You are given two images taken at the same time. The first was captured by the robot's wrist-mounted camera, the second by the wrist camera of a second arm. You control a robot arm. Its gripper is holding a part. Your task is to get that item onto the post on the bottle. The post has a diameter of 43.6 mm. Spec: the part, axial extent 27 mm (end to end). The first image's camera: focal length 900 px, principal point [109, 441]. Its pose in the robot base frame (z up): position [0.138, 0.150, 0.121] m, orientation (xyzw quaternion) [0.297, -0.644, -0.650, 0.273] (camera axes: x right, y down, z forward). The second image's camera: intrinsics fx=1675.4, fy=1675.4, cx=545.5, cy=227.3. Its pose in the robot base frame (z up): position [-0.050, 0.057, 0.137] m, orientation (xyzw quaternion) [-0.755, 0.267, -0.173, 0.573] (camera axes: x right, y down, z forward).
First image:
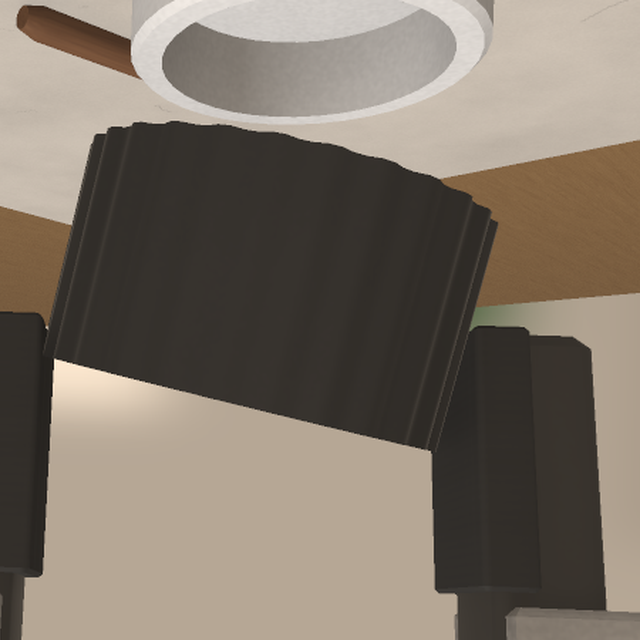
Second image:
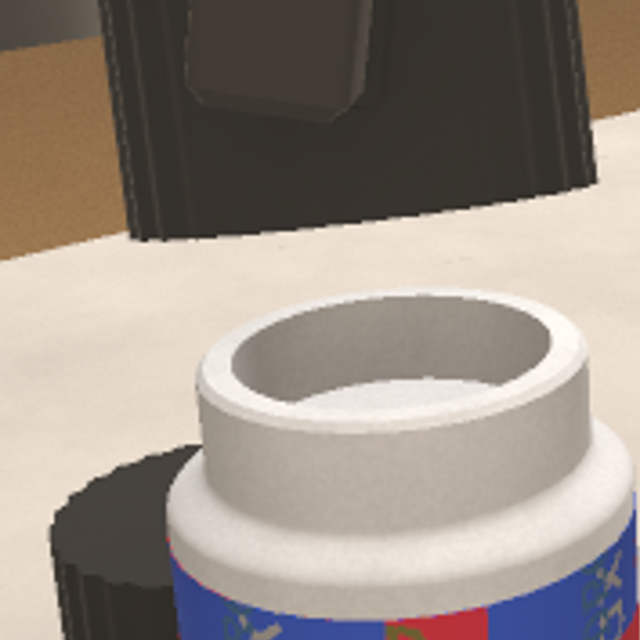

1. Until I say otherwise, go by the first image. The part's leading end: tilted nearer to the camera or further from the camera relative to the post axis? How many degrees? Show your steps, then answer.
If it were straight, the part would be seen about 74° from end-on
It's seen about 77° from end-on
Its rear end leans 77 - 74 = 3° further from the camera, so its leading end points nearer to the camera
=> nearer, 3°

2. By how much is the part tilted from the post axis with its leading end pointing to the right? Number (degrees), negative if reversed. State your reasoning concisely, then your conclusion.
Leading end at [286, 193]
20 mm back along its center line: [247, 347]
If it were straight, that would be at [281, 350]
The difference has a component of 34.2 px to the left
At about 7.9 px/mm, that's 34.2 / 7.9 = 4.3 mm
Its rear end leans asin(4.3 / 20) = 12° that way, so its leading end points to the right
=> 12

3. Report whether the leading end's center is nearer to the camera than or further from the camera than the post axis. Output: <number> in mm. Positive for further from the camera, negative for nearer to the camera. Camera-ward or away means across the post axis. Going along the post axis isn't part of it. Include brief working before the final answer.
The first image: leading end at [286, 193], post at [304, 64]
The second image: leading end at [366, 209], post at [392, 347]
Let g be the gap along the axis, d the offset away from the first image's camera, and s the offset to the right in the first image
s ≈ -1.7 mm
In the first image it looks 15.1 mm out along the axis: 0.92 g + 0.39 d = 15.1
In the second image it looks -1.6 mm across the axis (right is positive): -1.0 d - 0.02 s = -1.6
Solving: g = 15.7 mm, d = 1.6 mm
=> 1.6

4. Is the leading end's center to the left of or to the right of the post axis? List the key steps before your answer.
Leading end at [286, 193], post at [304, 64]
Gap along the axis ≈ 15.7 mm
Pushed straight on, it lands at [290, 70]
Its miss has a component of 13.5 px to the left
Scale that way ≈ 8.08 px/mm
Offset = 13.5 / 8.08 = 1.7 mm
=> left

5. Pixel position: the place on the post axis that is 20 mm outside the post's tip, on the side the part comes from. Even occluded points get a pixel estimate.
[298, 223]

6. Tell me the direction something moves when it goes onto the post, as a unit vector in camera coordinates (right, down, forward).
[0.03, -1.00, 0.01]

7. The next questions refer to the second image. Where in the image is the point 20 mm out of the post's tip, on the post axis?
[379, 174]

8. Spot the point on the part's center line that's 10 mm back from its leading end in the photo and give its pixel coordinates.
[355, 118]

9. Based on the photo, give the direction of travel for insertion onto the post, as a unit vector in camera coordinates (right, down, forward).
[0.05, 0.96, 0.28]

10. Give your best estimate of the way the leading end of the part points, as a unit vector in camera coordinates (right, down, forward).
[0.11, 0.99, 0.07]

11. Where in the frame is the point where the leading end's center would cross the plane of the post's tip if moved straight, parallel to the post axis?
[377, 343]

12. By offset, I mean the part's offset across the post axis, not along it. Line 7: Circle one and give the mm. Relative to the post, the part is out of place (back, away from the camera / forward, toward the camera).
Back, away from the camera, 1.7 mm

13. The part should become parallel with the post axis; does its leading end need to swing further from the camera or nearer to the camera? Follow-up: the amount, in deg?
further, 13°

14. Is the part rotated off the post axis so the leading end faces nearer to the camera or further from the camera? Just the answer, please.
nearer
